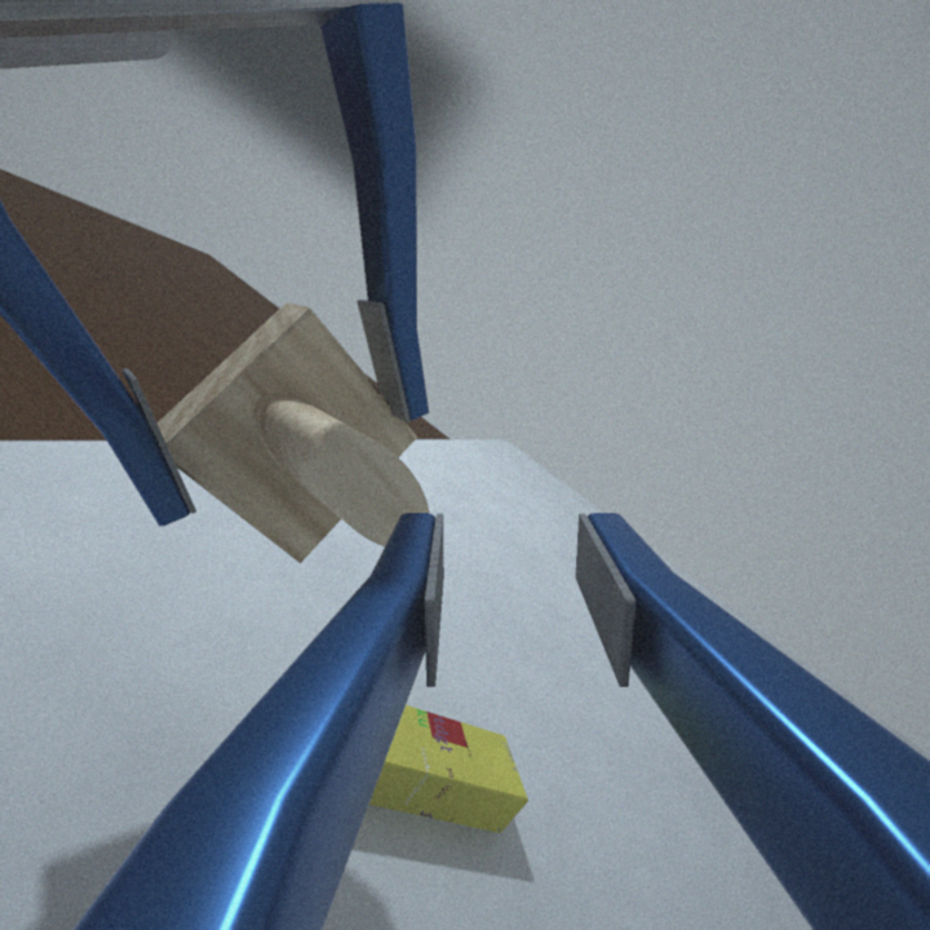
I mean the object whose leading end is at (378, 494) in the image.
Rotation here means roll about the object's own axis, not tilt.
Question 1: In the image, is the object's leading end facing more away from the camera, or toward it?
Toward
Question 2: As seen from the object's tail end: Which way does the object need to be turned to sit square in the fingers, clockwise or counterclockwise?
Counterclockwise
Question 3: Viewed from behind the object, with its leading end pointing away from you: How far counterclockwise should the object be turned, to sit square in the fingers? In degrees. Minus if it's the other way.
25
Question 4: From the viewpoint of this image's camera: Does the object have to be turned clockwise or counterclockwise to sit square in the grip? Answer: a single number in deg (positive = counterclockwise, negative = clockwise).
-25
